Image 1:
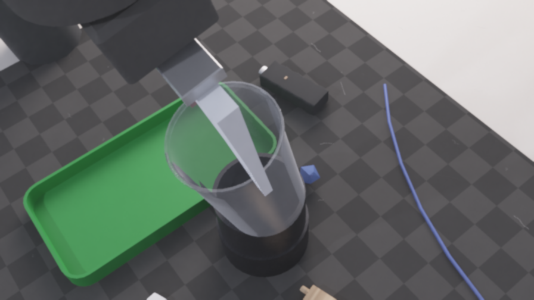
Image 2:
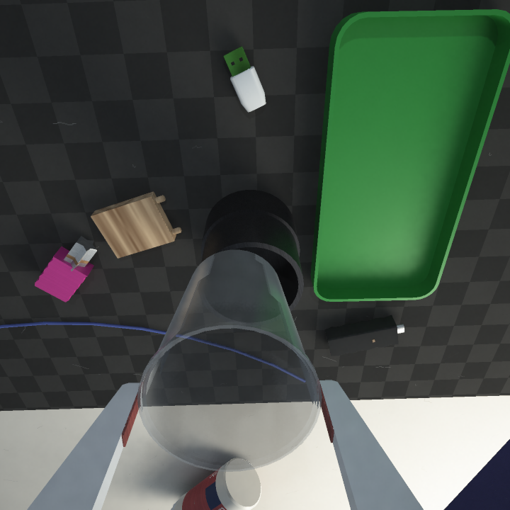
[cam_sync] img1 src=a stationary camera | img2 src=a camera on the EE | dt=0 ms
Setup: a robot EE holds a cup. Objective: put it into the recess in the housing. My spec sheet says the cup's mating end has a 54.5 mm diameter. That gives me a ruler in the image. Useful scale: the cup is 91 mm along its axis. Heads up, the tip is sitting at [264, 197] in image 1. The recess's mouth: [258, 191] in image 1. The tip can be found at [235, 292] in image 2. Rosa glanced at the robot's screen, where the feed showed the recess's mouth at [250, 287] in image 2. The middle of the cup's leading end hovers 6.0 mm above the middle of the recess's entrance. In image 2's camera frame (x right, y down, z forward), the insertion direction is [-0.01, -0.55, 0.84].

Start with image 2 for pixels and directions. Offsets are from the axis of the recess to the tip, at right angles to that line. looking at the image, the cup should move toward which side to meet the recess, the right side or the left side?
the right side
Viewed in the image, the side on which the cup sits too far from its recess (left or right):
Left
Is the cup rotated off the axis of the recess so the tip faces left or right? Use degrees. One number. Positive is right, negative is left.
-1
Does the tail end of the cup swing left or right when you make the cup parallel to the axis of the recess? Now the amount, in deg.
1° left
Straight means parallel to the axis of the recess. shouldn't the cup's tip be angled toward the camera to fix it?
yes
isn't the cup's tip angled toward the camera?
no
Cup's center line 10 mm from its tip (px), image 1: [261, 192]
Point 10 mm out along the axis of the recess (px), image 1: [257, 184]
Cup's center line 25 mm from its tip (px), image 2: [234, 313]
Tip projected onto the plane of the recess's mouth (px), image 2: [235, 286]
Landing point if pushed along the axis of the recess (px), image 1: [265, 202]
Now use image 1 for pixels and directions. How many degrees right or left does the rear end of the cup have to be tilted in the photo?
11° right.
